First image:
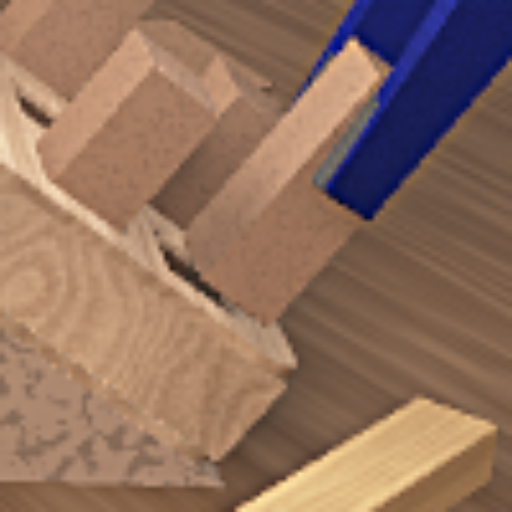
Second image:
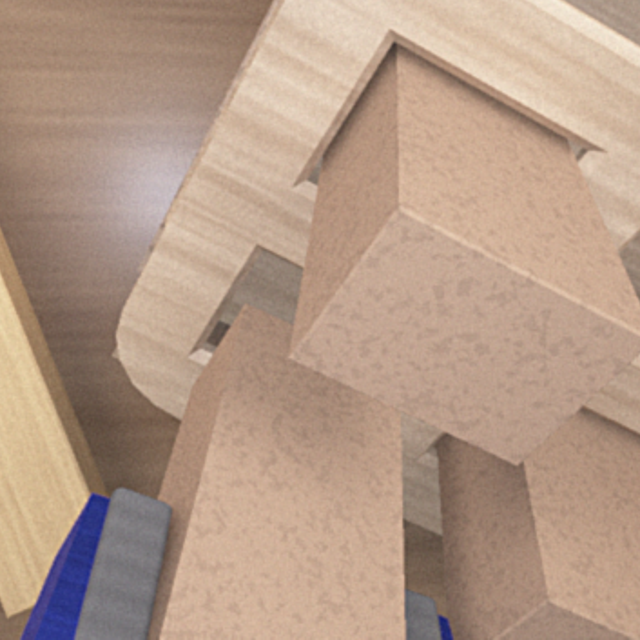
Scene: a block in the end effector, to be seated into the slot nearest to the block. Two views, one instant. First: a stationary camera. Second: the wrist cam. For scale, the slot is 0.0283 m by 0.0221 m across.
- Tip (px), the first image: (223, 281)
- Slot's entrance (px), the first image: (198, 272)
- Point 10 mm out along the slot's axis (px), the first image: (228, 239)
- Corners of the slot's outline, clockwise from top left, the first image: (151, 221), (223, 274), (247, 325), (172, 270)
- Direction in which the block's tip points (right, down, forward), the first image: [-0.62, 0.75, 0.24]
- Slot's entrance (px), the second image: (312, 347)
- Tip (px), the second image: (293, 380)
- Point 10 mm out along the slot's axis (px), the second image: (306, 396)
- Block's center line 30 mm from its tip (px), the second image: (266, 560)
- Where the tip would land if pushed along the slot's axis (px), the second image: (294, 372)
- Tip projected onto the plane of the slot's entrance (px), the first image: (218, 287)
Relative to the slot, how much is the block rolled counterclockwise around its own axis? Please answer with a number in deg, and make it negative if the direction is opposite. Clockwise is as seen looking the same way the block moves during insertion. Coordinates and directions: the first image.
0.0
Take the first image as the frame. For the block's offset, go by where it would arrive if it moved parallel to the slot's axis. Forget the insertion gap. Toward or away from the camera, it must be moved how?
Toward the camera
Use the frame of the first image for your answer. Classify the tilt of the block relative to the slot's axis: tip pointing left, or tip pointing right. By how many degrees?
Right, 0.4 degrees
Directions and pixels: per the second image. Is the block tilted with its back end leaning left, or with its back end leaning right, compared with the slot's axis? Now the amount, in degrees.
Right, 0.3 degrees
